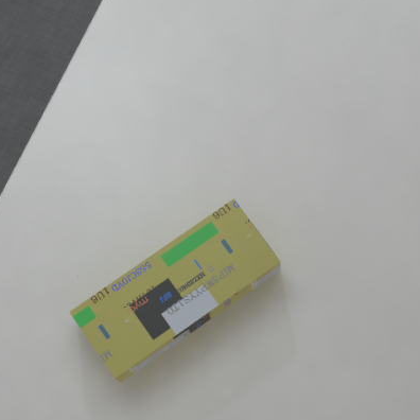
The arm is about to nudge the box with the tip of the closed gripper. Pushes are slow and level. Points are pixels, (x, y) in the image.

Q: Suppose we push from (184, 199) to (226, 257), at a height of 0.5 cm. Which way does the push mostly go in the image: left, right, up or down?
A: down

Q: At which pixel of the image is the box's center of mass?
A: (177, 290)

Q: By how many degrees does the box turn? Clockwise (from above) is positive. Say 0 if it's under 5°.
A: 23
